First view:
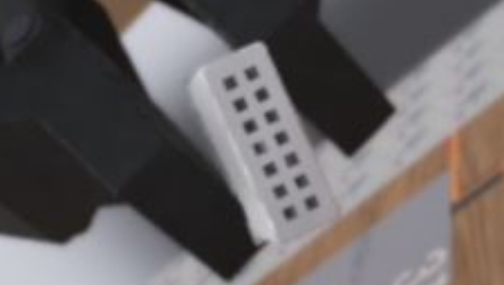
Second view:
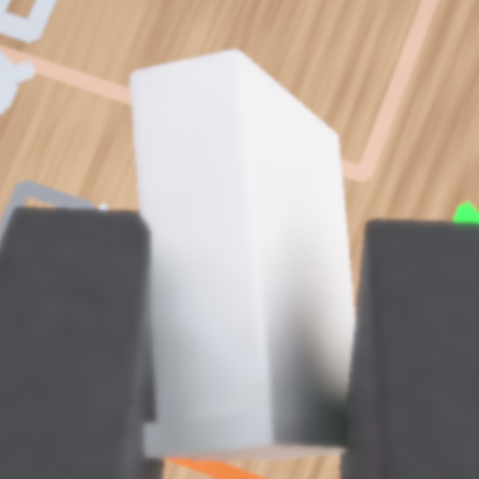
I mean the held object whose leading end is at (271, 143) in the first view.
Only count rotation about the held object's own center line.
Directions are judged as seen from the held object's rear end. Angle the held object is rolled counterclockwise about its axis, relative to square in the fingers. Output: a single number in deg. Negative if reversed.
21

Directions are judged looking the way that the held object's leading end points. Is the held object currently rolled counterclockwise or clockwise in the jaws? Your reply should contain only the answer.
Counterclockwise
